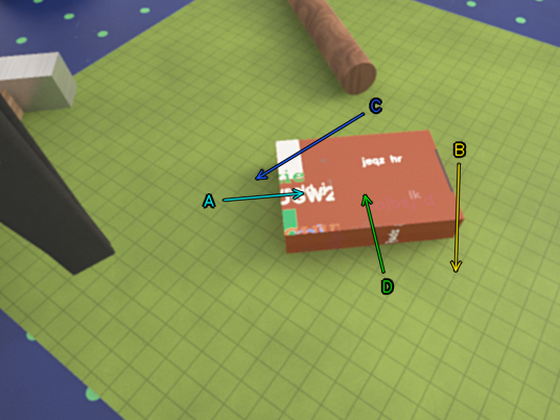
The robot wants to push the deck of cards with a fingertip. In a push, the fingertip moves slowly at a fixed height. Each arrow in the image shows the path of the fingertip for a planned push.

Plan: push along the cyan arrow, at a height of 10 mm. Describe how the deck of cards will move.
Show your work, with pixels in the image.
The push goes from (223, 200) to (302, 193).
In the image, it goes mostly right.
The center of mass is at (361, 188).
The push's line passes through the center of mass.
Pushing right, through the center of mass, slides it with almost no turn.
Answer: It slides along with almost no turn.
